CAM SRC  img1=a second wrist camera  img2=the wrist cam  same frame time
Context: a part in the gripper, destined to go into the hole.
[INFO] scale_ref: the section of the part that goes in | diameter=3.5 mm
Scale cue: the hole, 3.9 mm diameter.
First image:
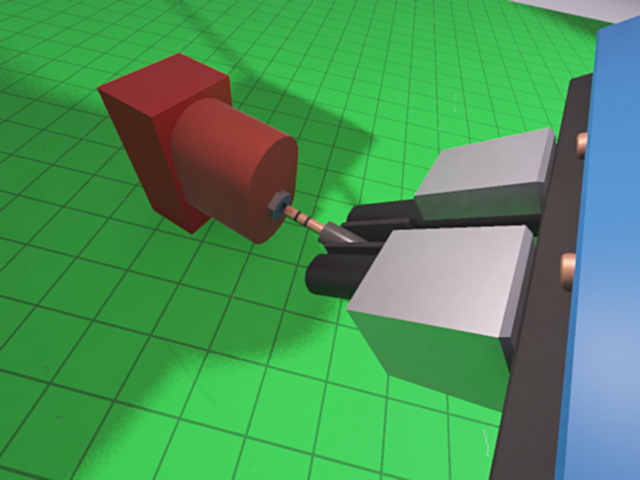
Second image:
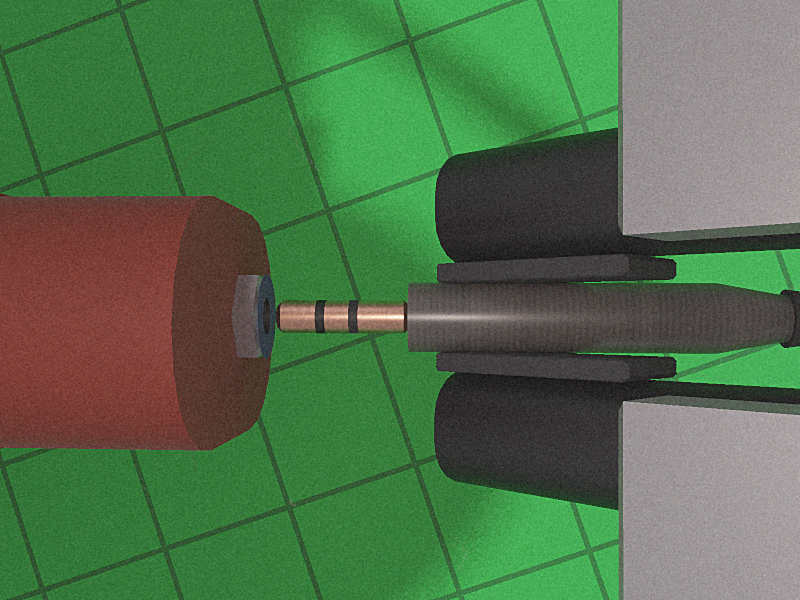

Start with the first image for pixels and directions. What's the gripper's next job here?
It's lined up and straight, so slide it straight in.
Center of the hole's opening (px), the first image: (282, 207)
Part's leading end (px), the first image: (285, 209)
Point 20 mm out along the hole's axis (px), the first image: (338, 238)
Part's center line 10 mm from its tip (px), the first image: (312, 225)
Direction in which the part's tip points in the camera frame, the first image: [-0.84, -0.48, 0.23]
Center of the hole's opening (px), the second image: (266, 316)
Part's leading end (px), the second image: (278, 316)
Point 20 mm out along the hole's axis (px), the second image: (454, 316)
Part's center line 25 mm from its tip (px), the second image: (513, 317)
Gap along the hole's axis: 1 mm
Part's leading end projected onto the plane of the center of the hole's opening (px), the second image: (266, 316)
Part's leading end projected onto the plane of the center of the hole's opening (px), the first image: (282, 207)
